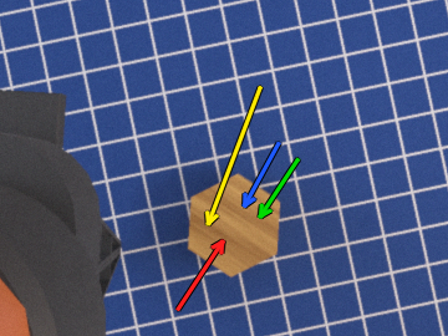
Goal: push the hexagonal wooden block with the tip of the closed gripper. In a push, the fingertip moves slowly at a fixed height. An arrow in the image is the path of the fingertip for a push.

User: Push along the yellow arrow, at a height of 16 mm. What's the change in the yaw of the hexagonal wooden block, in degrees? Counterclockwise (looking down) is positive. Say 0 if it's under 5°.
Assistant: 34

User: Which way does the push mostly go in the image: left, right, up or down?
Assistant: down
